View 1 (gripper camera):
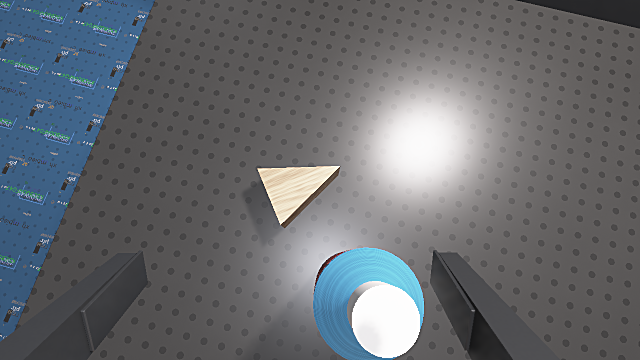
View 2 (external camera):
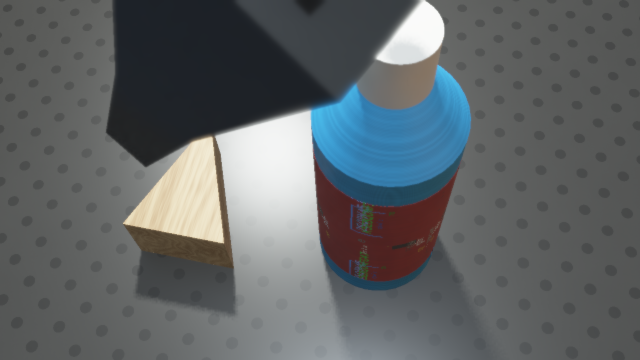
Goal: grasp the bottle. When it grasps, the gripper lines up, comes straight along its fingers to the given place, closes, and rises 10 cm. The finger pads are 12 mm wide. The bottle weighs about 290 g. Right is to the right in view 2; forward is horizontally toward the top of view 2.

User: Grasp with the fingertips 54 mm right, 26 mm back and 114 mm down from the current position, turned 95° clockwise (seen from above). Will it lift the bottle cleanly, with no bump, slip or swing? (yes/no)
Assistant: no
